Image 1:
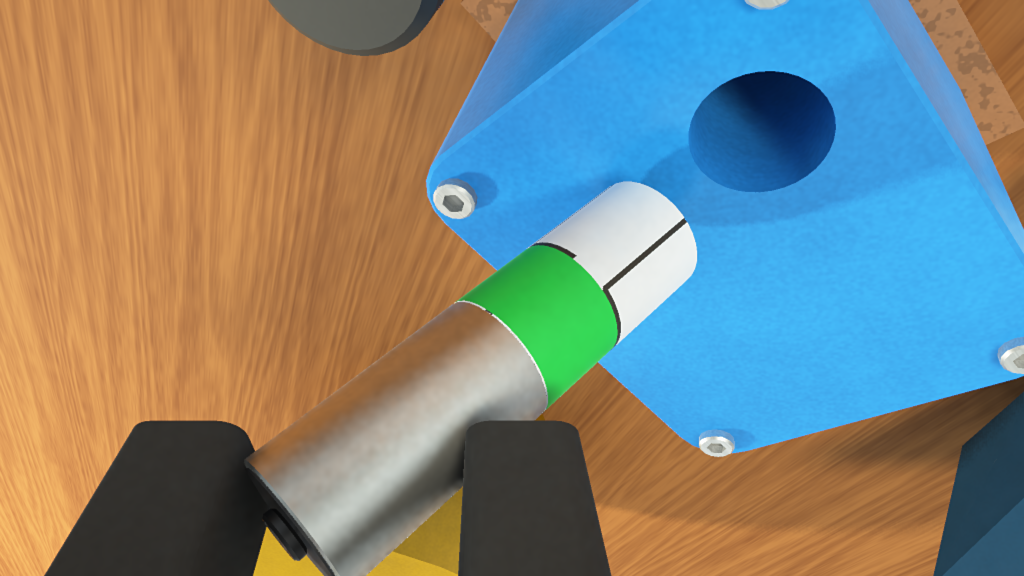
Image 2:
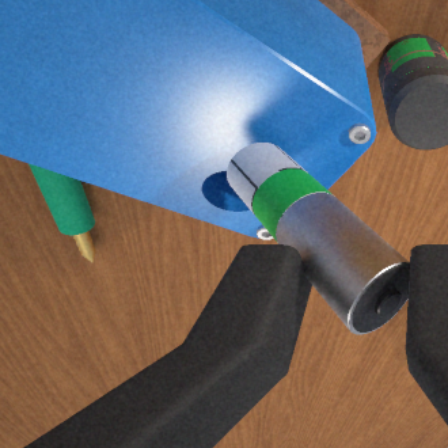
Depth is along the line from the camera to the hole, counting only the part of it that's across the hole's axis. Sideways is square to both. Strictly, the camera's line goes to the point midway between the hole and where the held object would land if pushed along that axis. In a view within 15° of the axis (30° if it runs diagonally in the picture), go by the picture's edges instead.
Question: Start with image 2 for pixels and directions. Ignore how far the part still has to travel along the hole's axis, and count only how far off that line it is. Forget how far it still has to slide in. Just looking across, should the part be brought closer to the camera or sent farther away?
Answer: farther away

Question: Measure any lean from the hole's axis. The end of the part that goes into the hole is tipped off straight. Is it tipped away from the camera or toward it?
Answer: away

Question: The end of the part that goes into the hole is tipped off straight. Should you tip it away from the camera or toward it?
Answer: toward

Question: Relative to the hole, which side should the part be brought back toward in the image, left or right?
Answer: Left

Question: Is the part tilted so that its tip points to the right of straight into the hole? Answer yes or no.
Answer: no
